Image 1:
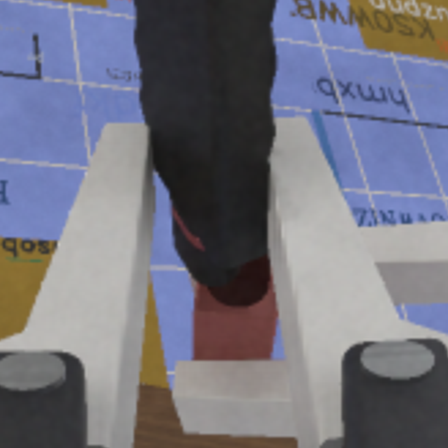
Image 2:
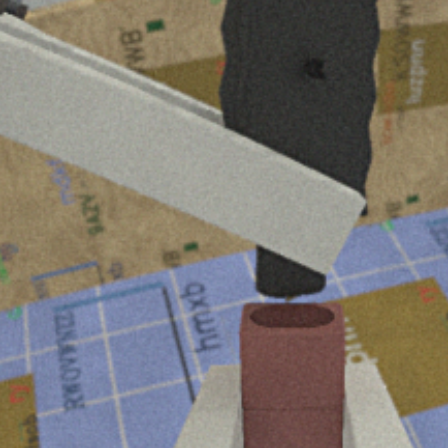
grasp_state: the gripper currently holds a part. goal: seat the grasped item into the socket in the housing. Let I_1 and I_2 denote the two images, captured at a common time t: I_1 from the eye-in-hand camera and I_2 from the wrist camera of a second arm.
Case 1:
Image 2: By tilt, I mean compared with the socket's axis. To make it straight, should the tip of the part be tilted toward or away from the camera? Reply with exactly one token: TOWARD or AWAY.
AWAY

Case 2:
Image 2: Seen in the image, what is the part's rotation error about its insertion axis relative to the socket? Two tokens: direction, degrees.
anticlockwise 30

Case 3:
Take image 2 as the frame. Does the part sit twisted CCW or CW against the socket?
It sits twisted 30° CCW.

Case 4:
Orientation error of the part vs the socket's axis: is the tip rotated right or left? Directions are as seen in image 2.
left

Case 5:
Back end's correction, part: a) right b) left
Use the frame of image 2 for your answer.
b

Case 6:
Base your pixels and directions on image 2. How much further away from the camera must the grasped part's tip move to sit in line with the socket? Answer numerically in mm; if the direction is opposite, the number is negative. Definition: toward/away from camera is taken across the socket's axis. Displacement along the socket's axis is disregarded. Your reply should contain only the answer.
-4

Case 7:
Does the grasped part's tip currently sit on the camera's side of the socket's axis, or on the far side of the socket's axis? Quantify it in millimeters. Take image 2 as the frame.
far side, 4 mm

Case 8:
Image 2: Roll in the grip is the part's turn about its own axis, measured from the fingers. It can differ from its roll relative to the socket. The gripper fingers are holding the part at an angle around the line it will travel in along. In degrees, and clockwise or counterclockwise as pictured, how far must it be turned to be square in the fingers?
24 degrees, clockwise

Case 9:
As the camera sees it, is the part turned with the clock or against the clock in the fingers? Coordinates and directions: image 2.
against
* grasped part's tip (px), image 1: (207, 255)
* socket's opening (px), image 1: (239, 267)
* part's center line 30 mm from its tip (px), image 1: (200, 62)
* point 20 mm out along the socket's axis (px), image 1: (248, 159)
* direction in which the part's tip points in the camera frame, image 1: [0.07, 0.75, 0.66]
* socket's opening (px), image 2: (292, 315)
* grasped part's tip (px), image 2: (290, 289)
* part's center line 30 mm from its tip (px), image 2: (301, 73)
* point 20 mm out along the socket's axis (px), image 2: (290, 172)
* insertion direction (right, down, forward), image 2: [0.03, 0.89, 0.45]
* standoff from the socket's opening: 2 mm
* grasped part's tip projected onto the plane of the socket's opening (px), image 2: (290, 304)
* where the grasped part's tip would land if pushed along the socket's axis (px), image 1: (206, 267)

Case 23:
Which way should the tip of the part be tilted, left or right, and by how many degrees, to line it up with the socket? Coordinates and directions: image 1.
Left, 3 degrees

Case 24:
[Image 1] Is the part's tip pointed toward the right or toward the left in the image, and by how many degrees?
Toward the right, 3°
